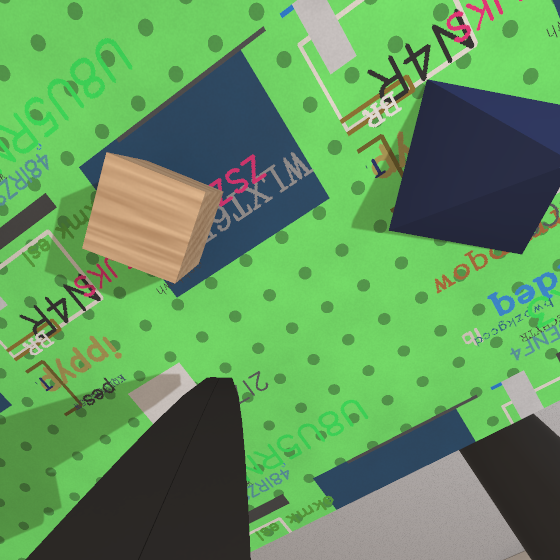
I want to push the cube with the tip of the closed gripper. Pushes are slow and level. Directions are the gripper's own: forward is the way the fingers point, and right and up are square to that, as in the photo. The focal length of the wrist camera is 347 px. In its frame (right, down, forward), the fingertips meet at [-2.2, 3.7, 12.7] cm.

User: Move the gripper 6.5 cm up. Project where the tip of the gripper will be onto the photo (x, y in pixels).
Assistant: [211, 197]

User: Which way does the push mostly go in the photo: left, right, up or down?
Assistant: up

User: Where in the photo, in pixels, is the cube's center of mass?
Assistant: [159, 217]

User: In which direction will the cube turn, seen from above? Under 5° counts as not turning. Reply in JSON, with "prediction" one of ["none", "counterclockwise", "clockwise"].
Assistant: {"prediction": "counterclockwise"}

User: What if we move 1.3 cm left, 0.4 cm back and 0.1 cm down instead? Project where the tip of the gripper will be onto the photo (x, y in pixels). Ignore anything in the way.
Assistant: [182, 390]

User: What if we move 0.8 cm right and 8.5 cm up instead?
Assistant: [235, 129]

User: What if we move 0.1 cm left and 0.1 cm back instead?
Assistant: [216, 383]

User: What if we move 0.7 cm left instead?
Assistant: [202, 381]

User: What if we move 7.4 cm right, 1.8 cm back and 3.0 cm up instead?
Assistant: [458, 323]
